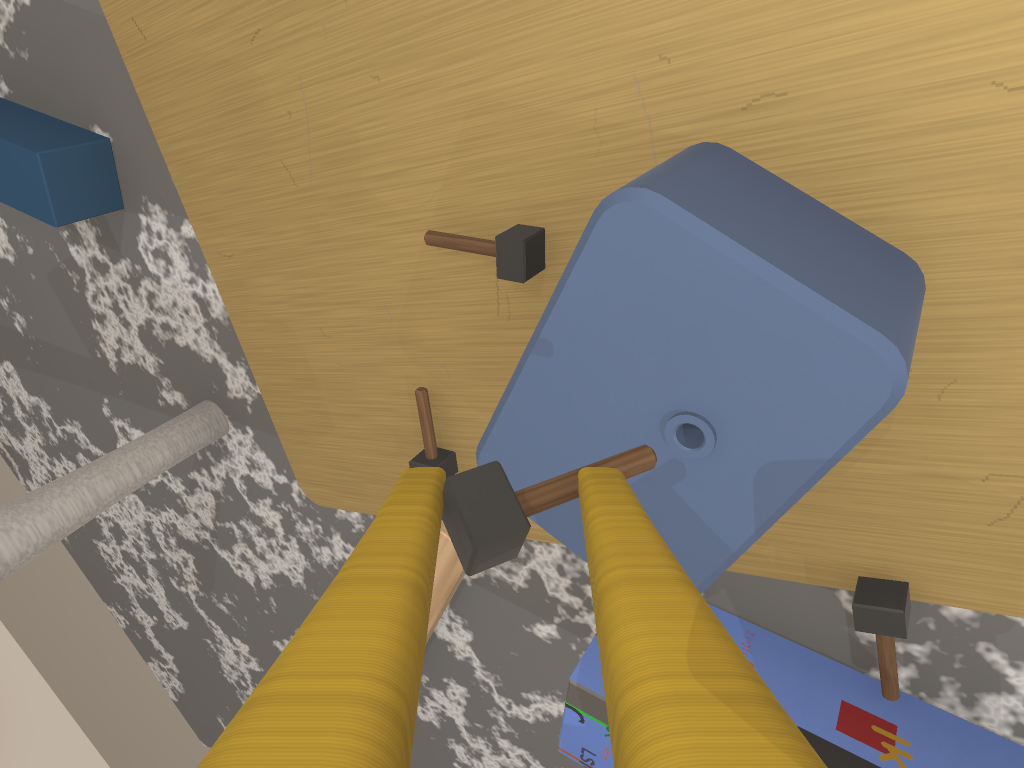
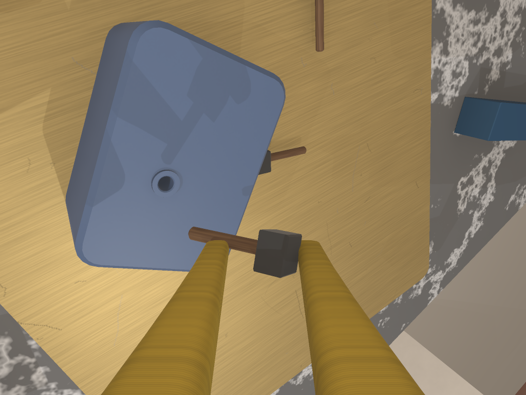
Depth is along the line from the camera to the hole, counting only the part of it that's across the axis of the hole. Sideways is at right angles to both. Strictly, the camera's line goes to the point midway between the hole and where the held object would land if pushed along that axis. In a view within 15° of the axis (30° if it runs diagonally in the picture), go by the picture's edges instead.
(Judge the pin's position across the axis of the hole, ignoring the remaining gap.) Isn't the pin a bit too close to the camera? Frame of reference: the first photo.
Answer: Yes

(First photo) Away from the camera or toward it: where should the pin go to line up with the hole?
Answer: Away from it

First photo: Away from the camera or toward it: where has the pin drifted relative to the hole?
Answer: Toward it

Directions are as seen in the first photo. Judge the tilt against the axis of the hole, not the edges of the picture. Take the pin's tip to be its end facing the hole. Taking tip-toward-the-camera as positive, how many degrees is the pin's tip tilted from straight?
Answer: 16.1 degrees

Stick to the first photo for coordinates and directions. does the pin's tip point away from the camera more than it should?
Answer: no

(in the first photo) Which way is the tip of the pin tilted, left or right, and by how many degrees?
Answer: Right, 29.7 degrees
